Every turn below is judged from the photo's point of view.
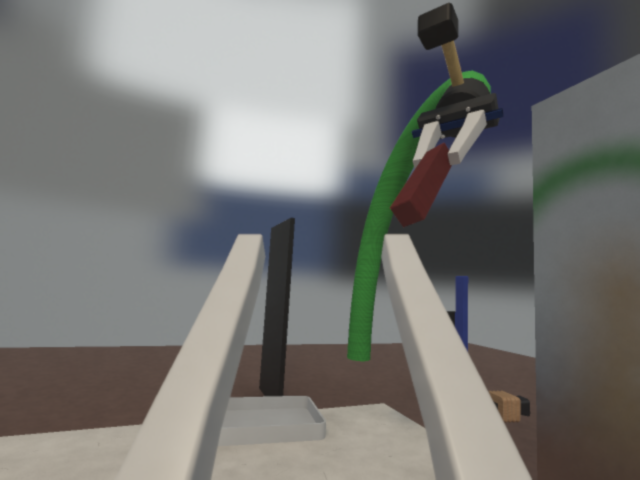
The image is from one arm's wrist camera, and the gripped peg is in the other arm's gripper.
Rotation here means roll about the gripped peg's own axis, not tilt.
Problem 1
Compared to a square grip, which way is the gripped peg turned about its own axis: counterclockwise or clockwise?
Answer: counterclockwise
